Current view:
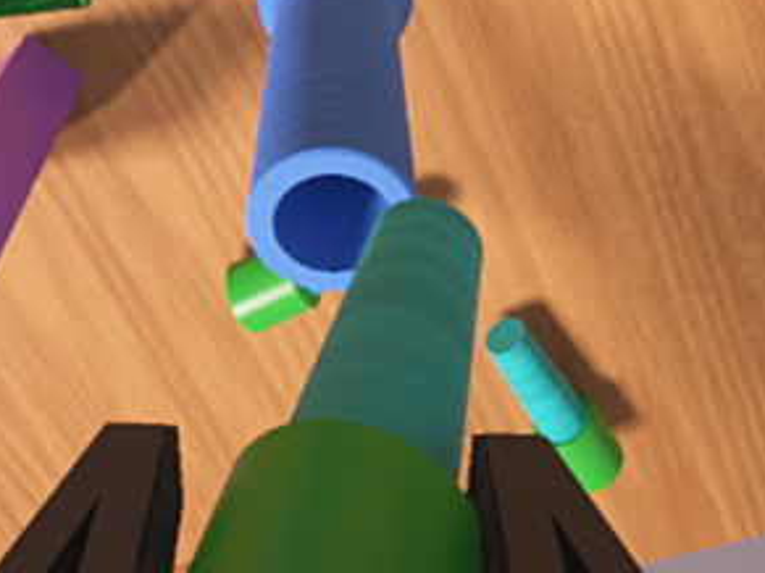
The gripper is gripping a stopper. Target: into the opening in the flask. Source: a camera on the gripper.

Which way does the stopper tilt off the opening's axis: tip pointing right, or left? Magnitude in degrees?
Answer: right, 13 deg
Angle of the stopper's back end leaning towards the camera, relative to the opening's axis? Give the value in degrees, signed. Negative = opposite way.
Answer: 6
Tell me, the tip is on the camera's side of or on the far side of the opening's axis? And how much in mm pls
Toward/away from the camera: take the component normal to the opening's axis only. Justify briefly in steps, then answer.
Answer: Tip at x=427, y=246, opening at x=332, y=224
Gap along the axis ≈ 12.2 mm
Pushed straight in, it lands at x=417, y=166
Its miss has a component of 54.8 px towards the camera
Scale that way ≈ 8.14 px/mm
Offset = 54.8 / 8.14 = 6.7 mm
Final answer: camera's side, 6.7 mm
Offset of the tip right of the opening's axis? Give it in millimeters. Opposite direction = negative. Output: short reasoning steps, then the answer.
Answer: Tip at x=427, y=246, opening at x=332, y=224
Gap along the axis ≈ 12.2 mm
Pushed straight in, it lands at x=417, y=166
Its miss has a component of 87.4 px right
Scale that way ≈ 9.83 px/mm
Offset = 87.4 / 9.83 = 8.9 mm
Final answer: 8.9
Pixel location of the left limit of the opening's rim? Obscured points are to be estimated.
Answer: x=272, y=226
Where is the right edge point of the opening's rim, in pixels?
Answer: x=393, y=222
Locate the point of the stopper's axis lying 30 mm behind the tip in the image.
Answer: x=351, y=529
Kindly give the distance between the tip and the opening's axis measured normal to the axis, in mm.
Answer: 11.2 mm
